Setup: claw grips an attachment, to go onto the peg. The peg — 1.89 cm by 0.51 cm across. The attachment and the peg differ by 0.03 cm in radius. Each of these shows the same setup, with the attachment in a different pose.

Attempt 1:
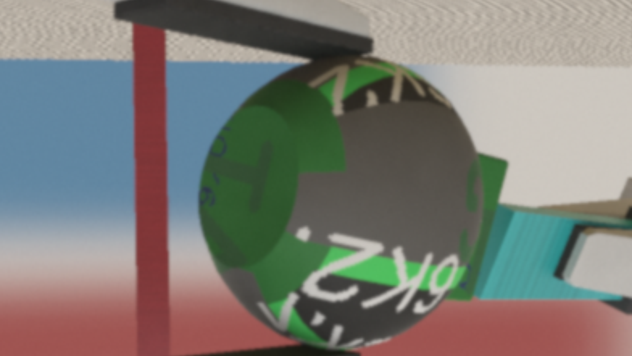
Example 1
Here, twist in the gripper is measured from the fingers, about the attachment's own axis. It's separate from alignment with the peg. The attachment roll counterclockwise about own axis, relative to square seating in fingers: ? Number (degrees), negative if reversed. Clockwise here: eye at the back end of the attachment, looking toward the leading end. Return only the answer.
-11

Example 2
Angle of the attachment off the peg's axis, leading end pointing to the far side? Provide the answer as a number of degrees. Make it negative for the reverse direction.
0

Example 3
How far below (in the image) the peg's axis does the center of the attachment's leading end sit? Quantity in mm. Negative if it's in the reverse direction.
-4.7
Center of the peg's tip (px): [487, 251]

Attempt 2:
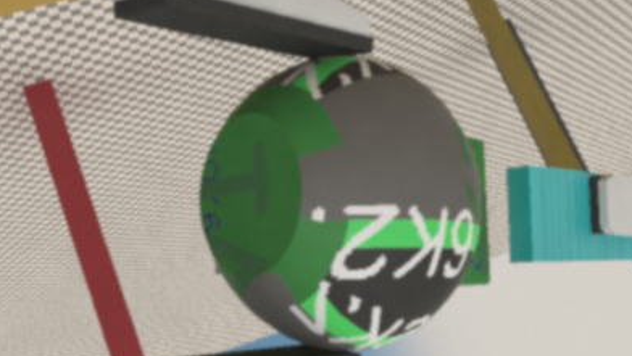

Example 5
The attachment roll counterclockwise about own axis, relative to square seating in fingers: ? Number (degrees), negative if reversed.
+7

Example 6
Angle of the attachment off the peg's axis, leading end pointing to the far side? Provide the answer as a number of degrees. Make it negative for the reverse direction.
+1

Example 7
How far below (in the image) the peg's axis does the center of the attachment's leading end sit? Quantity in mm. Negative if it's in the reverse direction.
+0.6
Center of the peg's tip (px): [519, 214]

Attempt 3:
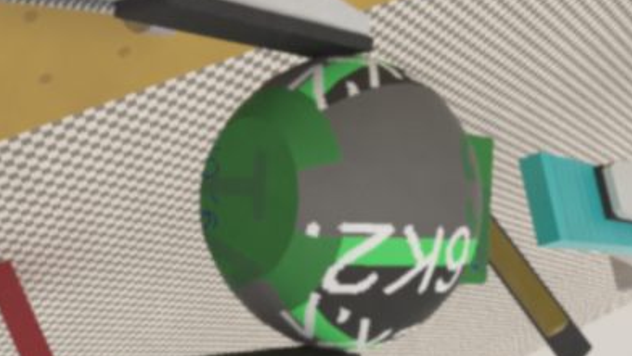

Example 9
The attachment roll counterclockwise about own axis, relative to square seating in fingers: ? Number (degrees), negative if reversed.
0

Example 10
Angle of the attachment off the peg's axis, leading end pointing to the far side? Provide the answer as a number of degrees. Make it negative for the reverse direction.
-2

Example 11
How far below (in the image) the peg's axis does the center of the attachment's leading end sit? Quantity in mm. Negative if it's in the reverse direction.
+4.2
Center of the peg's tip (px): [538, 199]

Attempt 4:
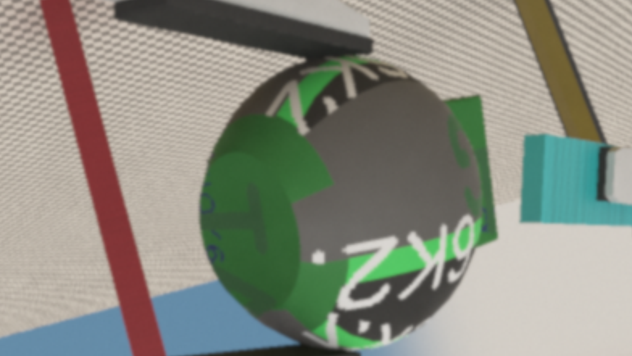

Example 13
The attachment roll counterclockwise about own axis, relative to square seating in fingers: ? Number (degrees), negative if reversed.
+3
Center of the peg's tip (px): [532, 178]

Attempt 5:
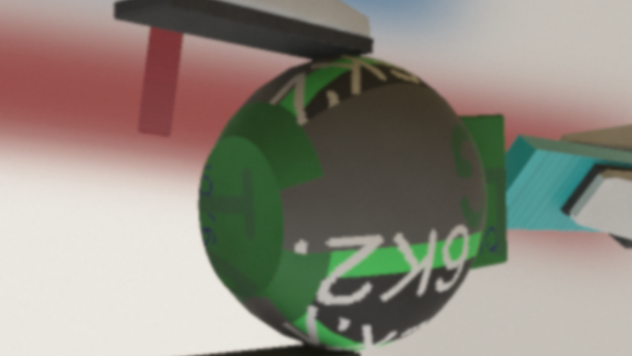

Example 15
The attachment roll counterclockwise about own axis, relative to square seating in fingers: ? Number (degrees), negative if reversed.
0

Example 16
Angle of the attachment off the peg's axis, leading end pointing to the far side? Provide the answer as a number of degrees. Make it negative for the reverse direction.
-5

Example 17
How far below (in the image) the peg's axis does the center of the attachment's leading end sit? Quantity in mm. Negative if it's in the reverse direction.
+1.6
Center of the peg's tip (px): [499, 182]

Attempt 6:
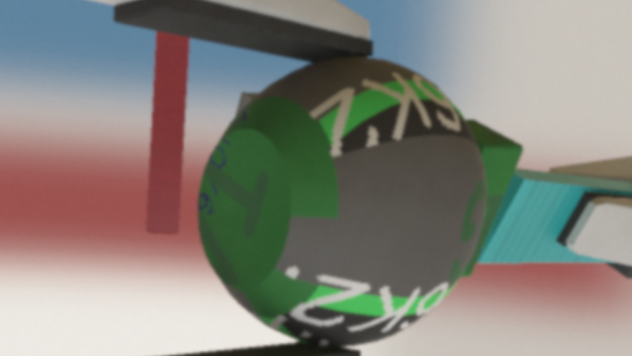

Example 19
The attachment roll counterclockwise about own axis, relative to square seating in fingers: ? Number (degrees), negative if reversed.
-26

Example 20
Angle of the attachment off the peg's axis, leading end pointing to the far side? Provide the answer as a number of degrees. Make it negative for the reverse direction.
-2

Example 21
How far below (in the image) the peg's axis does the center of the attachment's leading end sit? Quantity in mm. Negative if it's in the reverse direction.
-2.9
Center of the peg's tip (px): [491, 215]

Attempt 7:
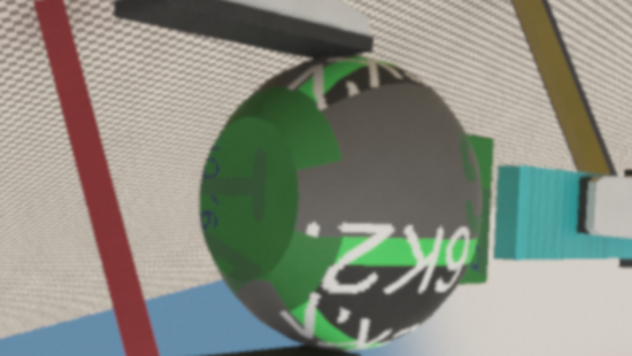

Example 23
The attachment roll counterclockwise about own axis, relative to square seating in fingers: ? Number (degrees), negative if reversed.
0

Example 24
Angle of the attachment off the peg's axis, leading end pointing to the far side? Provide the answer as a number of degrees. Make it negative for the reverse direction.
0

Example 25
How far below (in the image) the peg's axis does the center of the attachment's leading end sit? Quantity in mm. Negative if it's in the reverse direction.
0.0
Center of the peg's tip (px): [506, 212]

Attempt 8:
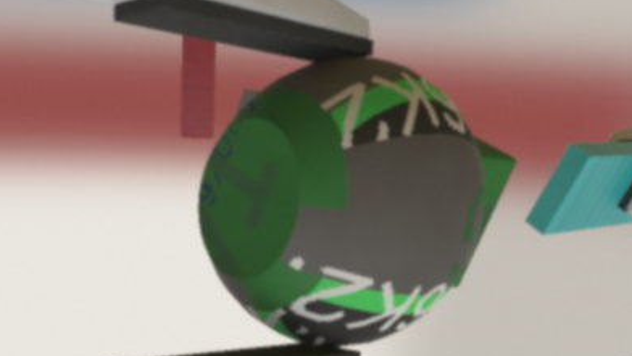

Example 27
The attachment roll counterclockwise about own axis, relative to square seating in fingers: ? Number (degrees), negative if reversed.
-26

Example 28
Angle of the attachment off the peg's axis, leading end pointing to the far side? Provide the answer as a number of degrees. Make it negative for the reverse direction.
+3

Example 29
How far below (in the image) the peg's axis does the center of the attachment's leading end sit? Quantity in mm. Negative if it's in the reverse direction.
+2.3
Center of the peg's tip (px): [556, 189]
